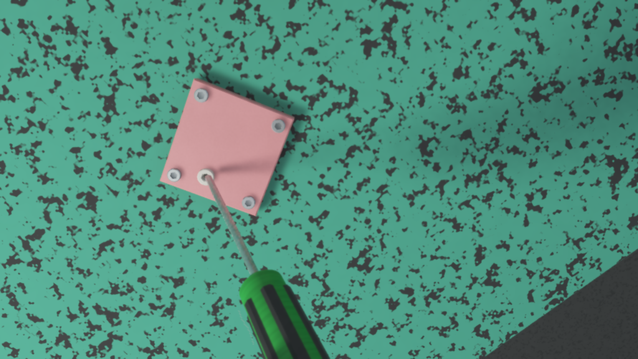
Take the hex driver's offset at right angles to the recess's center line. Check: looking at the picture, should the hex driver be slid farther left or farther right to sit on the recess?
Farther left
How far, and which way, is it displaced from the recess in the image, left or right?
2 mm right
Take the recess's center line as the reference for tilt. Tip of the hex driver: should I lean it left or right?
Right.
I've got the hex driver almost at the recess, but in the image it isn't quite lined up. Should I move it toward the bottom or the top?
bottom
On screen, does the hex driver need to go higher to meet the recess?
No
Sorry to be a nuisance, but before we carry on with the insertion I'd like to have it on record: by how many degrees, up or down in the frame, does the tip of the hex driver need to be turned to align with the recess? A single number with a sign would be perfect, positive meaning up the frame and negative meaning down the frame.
-19°
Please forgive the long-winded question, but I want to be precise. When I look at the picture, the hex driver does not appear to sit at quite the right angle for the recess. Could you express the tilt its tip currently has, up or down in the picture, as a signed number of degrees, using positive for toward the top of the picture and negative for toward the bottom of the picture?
+19°
